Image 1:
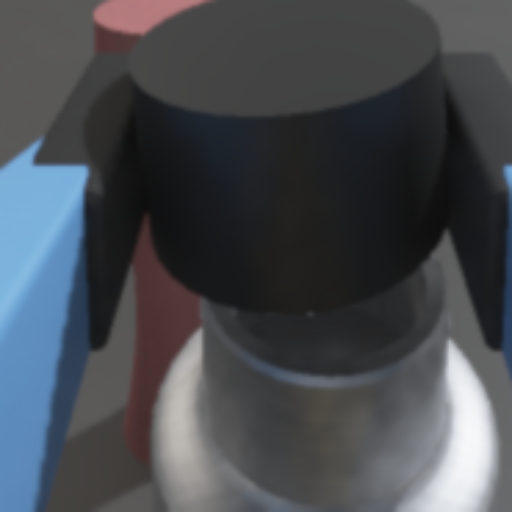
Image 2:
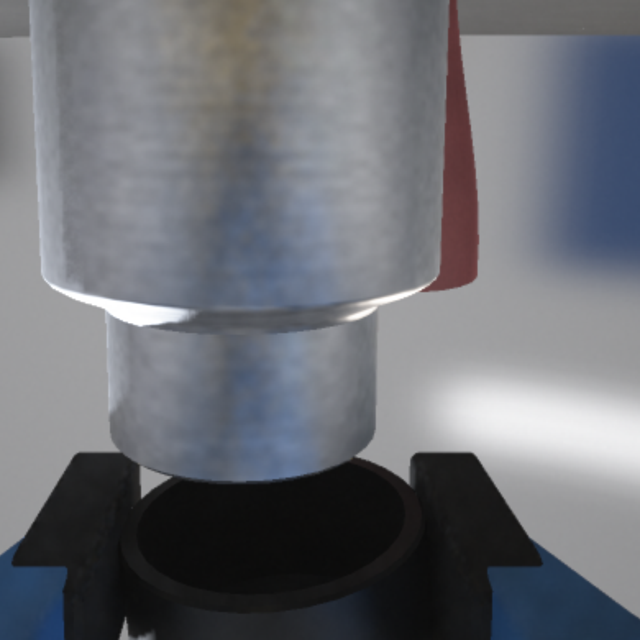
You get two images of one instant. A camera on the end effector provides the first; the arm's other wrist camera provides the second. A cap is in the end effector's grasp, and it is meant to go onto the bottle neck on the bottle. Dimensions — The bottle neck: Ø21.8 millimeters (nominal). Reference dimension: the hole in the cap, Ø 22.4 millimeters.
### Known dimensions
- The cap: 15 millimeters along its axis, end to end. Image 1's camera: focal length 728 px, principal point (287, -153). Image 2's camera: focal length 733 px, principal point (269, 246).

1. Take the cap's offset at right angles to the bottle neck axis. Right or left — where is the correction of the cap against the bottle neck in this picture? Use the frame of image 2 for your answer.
Left
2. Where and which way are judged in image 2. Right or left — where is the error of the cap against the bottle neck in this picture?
Right
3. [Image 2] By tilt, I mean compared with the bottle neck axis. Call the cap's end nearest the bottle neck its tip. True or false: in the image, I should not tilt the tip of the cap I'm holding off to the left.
True
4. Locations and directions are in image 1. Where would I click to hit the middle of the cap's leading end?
(299, 201)
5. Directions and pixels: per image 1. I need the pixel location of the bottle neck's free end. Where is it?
(324, 275)
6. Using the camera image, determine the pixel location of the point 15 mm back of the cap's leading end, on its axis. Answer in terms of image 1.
(284, 37)
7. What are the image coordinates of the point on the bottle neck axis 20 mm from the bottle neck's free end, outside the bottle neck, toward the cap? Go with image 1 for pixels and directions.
(326, 61)
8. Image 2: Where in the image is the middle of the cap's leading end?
(270, 512)
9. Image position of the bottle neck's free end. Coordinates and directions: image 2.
(243, 425)
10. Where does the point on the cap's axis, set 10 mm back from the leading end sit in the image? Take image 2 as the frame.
(280, 620)
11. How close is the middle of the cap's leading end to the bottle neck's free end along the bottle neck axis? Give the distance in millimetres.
7 mm
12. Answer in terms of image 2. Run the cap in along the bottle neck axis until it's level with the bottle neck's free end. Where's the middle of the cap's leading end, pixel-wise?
(270, 428)
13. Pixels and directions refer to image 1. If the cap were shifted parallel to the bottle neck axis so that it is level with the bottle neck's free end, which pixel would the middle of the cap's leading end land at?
(299, 279)
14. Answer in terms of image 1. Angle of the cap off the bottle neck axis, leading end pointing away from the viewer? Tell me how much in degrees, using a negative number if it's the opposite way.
0
